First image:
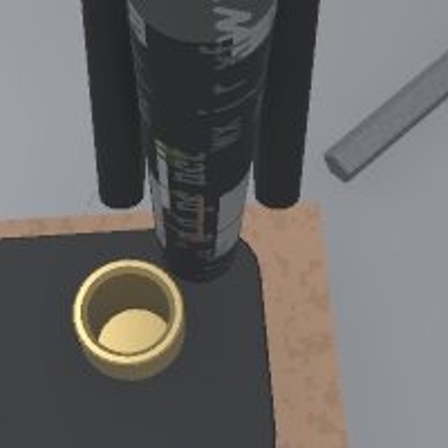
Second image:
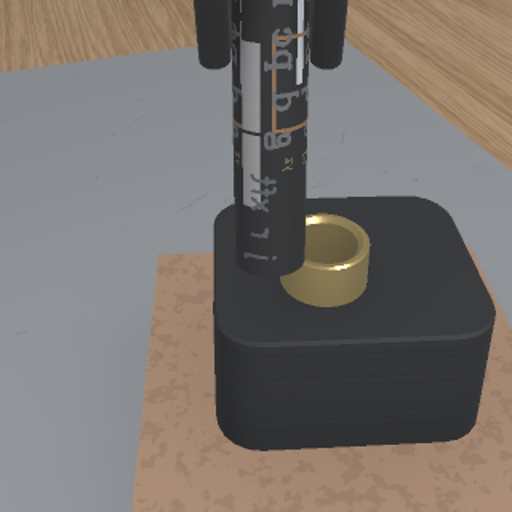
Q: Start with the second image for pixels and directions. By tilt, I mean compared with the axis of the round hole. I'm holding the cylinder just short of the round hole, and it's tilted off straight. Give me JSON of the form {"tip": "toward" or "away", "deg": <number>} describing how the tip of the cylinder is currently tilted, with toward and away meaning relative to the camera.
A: {"tip": "toward", "deg": 7}
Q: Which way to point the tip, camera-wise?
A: Away from the camera.
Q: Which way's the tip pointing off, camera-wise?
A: Toward the camera.
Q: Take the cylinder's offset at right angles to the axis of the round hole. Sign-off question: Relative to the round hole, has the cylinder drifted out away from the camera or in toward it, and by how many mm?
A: In toward the camera, 11.1 mm
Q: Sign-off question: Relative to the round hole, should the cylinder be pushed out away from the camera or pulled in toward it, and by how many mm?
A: Out away from the camera, 11.1 mm
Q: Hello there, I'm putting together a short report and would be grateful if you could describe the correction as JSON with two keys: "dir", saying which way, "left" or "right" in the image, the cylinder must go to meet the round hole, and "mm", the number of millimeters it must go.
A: {"dir": "right", "mm": 10.9}
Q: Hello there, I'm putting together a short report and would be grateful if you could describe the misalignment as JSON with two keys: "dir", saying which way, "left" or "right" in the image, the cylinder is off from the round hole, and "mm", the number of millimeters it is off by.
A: {"dir": "left", "mm": 10.9}
